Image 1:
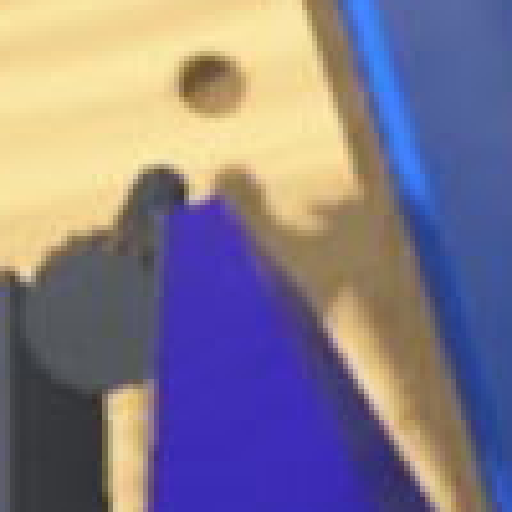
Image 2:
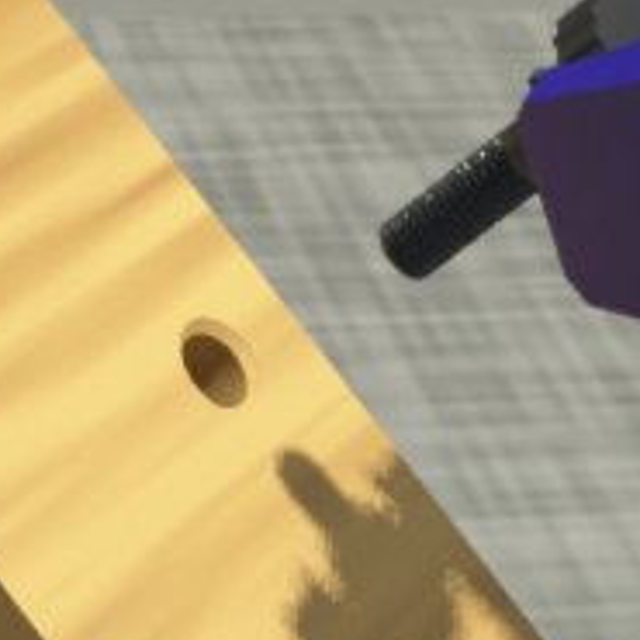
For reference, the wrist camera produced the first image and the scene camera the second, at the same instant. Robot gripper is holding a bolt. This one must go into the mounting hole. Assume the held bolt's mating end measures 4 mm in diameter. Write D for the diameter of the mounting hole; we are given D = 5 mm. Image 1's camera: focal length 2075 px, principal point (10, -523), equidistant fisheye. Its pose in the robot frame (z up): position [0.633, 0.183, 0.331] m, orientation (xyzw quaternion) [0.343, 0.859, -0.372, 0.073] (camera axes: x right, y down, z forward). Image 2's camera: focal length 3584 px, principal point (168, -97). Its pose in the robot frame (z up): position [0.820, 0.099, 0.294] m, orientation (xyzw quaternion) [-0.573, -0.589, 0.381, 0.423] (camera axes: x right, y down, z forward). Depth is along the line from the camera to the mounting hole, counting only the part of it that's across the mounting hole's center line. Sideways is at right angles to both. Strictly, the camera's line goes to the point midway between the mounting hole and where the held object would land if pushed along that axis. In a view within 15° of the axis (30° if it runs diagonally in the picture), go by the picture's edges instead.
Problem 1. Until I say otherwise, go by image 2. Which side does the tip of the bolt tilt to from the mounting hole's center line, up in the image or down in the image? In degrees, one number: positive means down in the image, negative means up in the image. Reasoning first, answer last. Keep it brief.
Tip at (404, 251)
10 mm back along its center line: (522, 159)
If it were straight, that would be at (522, 159)
The difference has a component of 0.0 px up in the image
At about 18.39 px/mm, that's 0.0 / 18.39 = 0.0 mm
Its tail end leans asin(0.0 / 10) = 0° that way
Final answer: 0
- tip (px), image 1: (162, 189)
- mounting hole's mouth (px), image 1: (210, 90)
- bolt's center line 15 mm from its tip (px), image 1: (119, 281)
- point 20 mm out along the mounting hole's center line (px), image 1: (164, 190)
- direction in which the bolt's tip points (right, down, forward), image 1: [0.24, -0.05, 0.97]
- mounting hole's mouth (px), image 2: (222, 364)
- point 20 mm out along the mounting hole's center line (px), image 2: (444, 191)
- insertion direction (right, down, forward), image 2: [-0.61, 0.56, 0.56]
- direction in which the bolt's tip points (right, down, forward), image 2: [-0.61, 0.56, 0.56]
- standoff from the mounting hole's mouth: 16.2 mm
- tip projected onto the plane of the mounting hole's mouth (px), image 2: (225, 389)
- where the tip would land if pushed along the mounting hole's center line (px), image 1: (200, 109)
